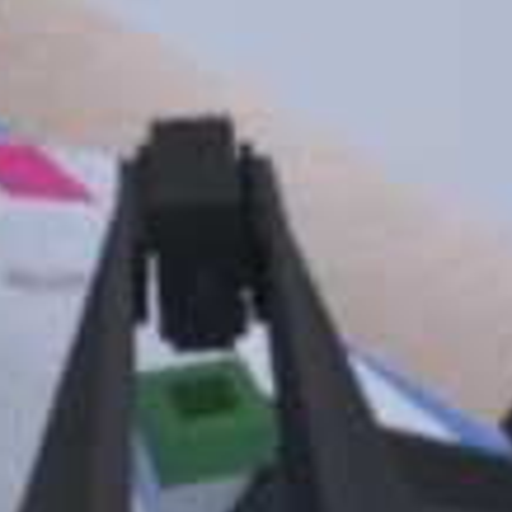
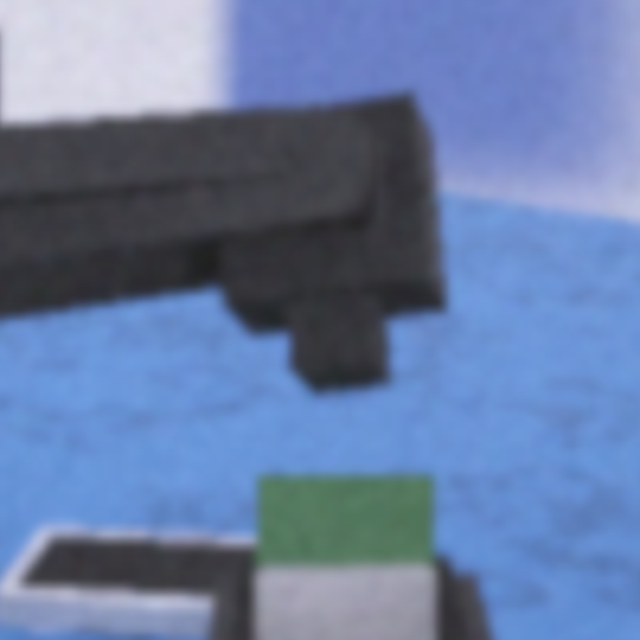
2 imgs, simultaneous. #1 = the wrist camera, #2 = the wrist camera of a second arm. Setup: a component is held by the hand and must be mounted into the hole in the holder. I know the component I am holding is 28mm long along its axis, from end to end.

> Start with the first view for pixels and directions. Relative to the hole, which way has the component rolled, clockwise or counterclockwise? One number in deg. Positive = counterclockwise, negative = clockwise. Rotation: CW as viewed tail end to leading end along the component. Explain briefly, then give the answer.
Across its leading end, its midline runs from [173, 336] to [233, 332]
Matched to the hole, that would run from [174, 341] to [232, 327]
So it's rolled about 15° clockwise
=> -15
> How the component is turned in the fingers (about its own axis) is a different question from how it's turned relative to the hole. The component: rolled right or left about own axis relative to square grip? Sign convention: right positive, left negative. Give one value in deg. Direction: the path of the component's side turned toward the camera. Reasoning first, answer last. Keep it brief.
Across its leading end, its midline runs from [173, 336] to [233, 332]
Square in the fingers, that would run from [173, 336] to [233, 332]
So it's rolled about 0°
=> 0
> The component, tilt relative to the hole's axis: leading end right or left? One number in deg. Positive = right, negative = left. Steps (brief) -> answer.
Leading end at [203, 334]
20 mm back along its center line: [195, 212]
If it were straight, that would be at [204, 206]
The difference has a component of 8.4 px left
At about 7.82 px/mm, that's 8.4 / 7.82 = 1.1 mm
Its tail end leans asin(1.1 / 20) = 3° that way, so its leading end points right
=> +3
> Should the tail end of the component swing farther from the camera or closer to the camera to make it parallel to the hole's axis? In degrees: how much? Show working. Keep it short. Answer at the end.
Leading end at [203, 334]
20 mm back along its center line: [195, 212]
If it were straight, that would be at [204, 206]
The difference has a component of 5.6 px closer to the camera
At about 3.74 px/mm, that's 5.6 / 3.74 = 1.5 mm
Its tail end leans asin(1.5 / 20) = 4° that way, so its leading end points farther from the camera
=> 4 degrees farther
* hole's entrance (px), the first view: [203, 396]
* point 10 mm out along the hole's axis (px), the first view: [203, 339]
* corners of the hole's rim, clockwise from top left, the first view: [163, 384], [223, 373], [243, 409], [181, 421]
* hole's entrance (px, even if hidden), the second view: [343, 487]
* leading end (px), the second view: [342, 380]
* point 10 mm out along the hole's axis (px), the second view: [342, 389]
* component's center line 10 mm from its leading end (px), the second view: [336, 287]
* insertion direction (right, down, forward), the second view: [0.00, 0.99, -0.16]
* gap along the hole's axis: 10.9 mm
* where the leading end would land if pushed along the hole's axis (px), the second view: [342, 487]
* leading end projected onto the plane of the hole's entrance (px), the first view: [203, 396]
